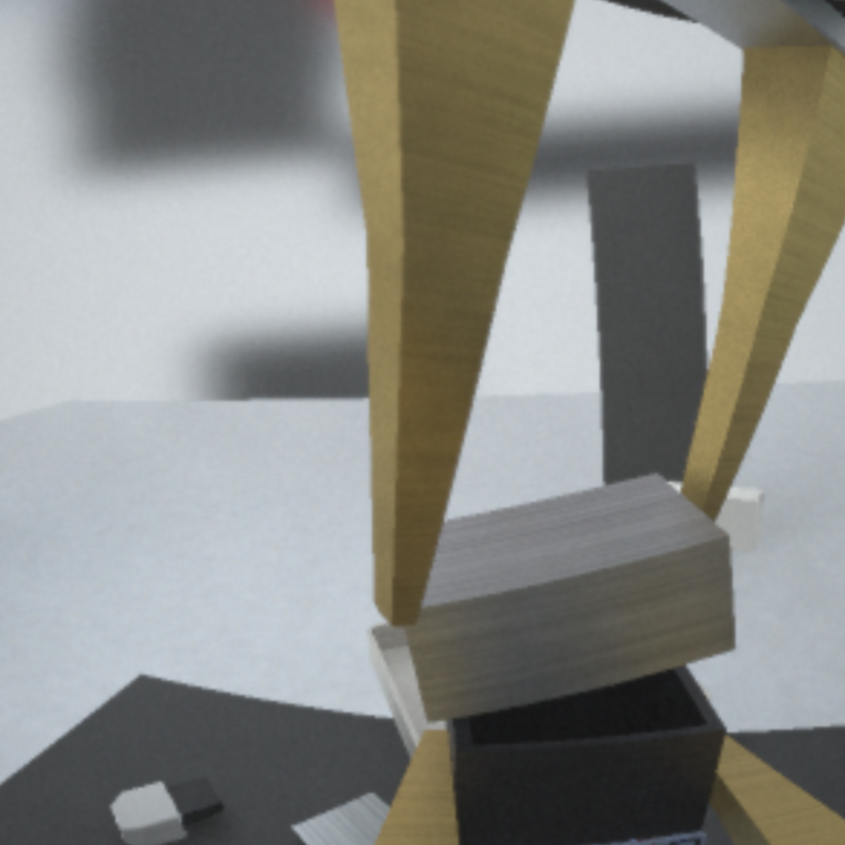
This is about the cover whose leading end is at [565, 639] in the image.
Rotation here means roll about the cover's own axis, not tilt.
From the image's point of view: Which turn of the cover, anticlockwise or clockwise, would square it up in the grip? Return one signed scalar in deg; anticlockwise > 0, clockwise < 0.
+33

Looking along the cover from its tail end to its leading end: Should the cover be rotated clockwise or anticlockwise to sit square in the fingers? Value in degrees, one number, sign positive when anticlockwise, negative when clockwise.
+33

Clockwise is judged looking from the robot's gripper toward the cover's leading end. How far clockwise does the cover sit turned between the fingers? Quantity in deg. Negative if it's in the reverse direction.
+33
